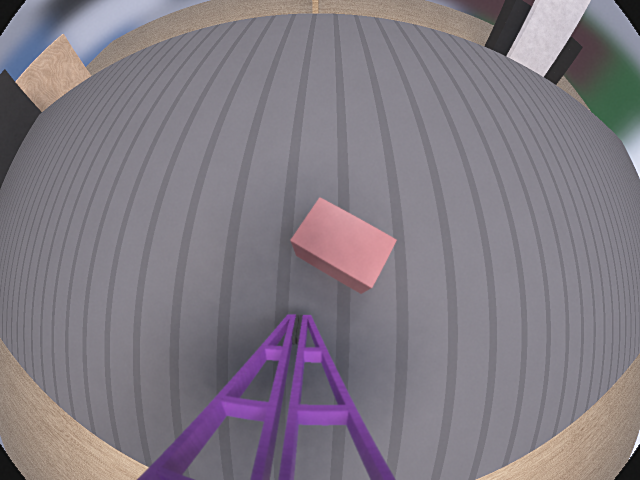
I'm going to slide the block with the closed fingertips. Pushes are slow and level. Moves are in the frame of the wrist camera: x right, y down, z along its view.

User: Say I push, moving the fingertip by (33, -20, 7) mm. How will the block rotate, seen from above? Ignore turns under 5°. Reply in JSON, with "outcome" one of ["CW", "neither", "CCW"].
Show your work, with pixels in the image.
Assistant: The push goes from (299, 318) to (363, 276).
In the image, it goes mostly right.
The center of mass is at (342, 248).
The push's line passes below the center of mass.
Pushing right, below the center of mass, turns it counterclockwise.
Answer: {"outcome": "CCW"}

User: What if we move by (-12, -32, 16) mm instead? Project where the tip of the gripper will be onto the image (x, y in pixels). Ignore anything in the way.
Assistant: (279, 253)
